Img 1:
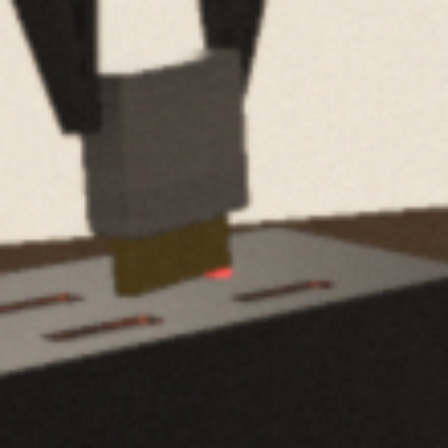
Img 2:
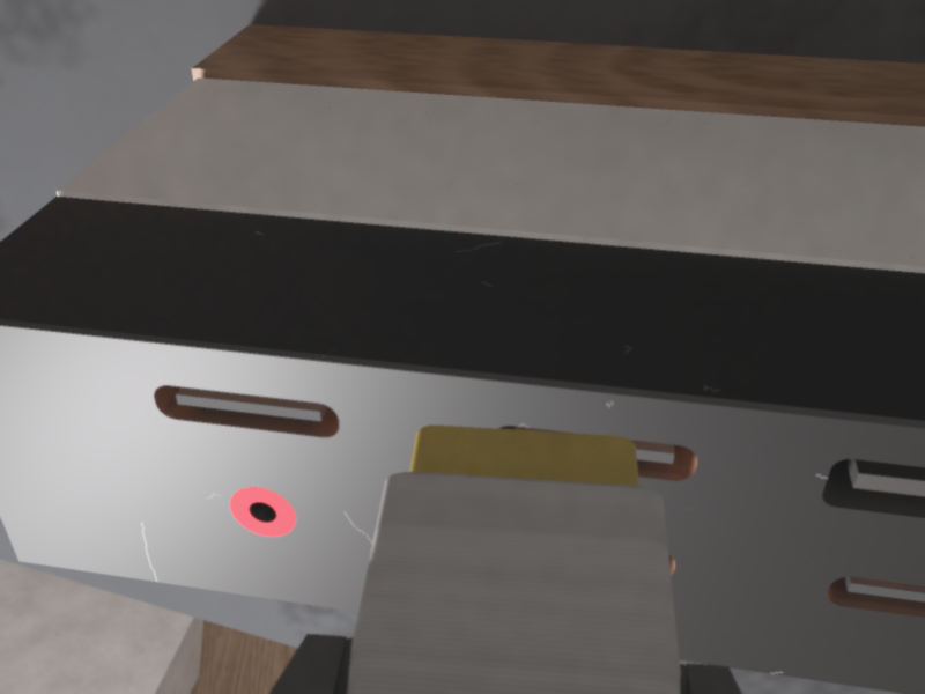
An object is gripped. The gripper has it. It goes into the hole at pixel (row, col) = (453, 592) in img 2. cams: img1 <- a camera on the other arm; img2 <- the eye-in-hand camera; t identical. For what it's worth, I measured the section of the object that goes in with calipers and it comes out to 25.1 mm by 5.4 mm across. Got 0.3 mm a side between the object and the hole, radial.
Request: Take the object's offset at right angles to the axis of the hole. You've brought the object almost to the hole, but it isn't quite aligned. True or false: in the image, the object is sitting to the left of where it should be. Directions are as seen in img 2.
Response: True
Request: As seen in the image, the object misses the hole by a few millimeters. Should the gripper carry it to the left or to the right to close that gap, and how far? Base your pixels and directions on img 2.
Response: To the right, 8.1 mm
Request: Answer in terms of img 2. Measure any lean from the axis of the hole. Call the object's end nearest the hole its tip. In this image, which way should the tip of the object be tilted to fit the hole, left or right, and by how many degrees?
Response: Right, 5 degrees
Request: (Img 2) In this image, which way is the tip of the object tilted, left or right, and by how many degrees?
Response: Left, 5 degrees
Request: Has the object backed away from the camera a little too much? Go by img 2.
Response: No
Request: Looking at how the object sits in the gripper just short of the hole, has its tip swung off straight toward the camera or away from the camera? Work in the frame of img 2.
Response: Its tip has swung 5° toward the camera.
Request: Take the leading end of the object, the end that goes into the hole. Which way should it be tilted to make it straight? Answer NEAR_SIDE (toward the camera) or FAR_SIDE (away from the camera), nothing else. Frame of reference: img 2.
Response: FAR_SIDE
